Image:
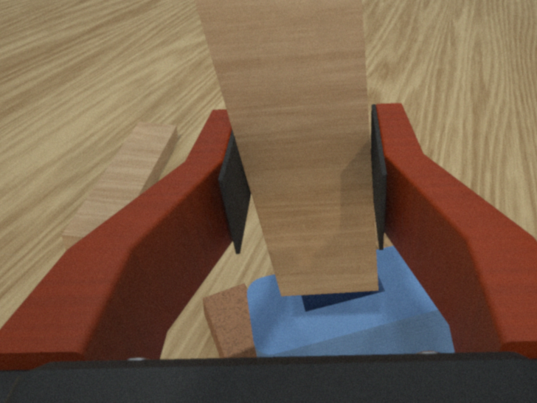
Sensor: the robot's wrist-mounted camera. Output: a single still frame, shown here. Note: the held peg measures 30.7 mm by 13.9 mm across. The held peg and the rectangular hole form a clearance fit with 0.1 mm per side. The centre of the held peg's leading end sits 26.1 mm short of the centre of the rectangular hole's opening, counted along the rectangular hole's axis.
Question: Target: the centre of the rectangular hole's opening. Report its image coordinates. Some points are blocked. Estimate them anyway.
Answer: (340, 285)

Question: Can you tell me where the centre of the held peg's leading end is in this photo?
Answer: (329, 274)

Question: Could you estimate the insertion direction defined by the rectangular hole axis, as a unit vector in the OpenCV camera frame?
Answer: [0.04, 0.82, 0.58]

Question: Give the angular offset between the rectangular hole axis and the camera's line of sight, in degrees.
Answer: 36

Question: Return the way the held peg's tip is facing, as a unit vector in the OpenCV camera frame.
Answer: [0.10, 0.78, 0.62]

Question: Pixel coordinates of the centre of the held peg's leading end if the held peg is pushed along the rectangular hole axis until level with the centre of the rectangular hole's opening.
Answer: (332, 320)

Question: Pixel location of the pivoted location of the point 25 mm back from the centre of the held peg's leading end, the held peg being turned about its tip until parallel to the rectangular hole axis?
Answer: (326, 220)

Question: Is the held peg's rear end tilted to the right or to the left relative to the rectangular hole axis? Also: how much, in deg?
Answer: 3 degrees left

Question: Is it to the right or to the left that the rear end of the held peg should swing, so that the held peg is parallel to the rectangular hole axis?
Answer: Right

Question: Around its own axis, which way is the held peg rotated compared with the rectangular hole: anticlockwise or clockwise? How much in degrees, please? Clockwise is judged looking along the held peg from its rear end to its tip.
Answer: 15 degrees clockwise

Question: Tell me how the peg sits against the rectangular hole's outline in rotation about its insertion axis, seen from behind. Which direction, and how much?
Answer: Clockwise, 15 degrees

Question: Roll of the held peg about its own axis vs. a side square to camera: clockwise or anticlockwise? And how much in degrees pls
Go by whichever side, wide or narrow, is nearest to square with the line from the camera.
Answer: 8 degrees clockwise

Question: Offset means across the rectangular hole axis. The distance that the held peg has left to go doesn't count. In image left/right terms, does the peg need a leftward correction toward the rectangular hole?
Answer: No

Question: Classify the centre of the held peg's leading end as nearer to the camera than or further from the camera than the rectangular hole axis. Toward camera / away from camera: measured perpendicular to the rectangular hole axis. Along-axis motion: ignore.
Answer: Nearer

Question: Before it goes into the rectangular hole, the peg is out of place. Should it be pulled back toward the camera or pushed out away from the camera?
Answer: Pushed out

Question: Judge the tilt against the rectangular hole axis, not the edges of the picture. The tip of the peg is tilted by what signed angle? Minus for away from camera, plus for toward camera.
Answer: -3°
